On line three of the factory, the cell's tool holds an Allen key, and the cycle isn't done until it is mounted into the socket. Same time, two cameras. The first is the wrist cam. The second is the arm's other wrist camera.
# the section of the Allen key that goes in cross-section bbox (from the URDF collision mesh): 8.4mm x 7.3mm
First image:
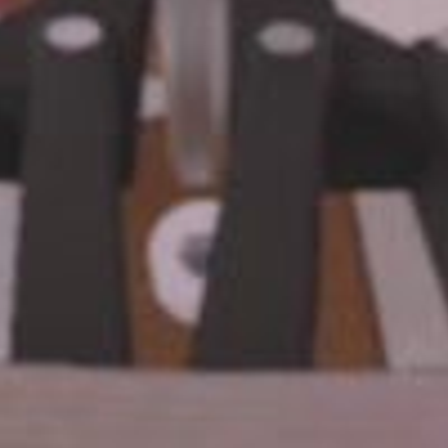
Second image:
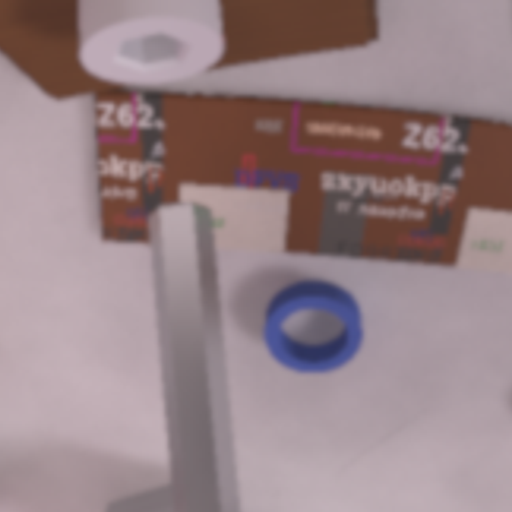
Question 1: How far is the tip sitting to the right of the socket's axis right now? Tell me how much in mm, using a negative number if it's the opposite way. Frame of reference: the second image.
2.1
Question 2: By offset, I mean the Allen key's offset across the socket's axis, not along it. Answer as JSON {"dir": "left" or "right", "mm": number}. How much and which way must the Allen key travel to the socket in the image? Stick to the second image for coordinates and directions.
{"dir": "left", "mm": 2.1}
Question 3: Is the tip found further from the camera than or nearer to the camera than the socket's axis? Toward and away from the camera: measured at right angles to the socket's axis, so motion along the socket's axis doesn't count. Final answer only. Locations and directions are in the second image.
further
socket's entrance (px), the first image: [207, 251]
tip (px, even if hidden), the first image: [197, 162]
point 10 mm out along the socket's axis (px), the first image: [206, 228]
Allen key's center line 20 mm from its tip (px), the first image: [195, 98]
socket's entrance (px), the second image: [151, 53]
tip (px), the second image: [179, 209]
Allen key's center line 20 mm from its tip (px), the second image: [192, 360]
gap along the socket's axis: 20.2 mm
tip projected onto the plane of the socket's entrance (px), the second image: [169, 73]
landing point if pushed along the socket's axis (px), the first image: [199, 215]
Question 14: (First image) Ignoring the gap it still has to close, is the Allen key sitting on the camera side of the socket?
No
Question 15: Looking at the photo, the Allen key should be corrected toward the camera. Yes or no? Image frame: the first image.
Yes
